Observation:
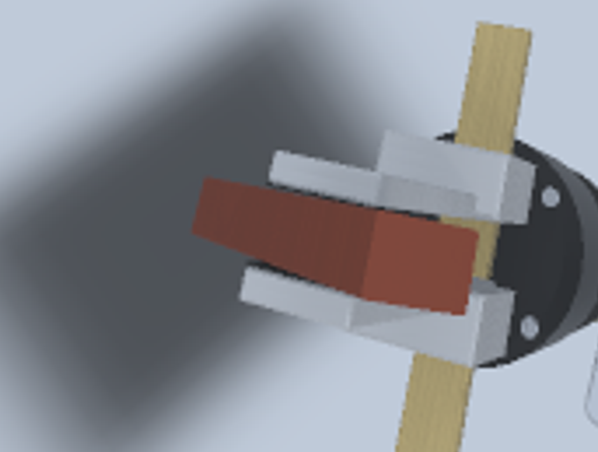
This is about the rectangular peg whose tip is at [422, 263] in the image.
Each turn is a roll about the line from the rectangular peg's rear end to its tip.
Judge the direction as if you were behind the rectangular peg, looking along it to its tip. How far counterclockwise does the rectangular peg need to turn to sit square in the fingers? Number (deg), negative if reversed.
0

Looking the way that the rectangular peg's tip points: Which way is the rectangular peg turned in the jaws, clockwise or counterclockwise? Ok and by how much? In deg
0 degrees
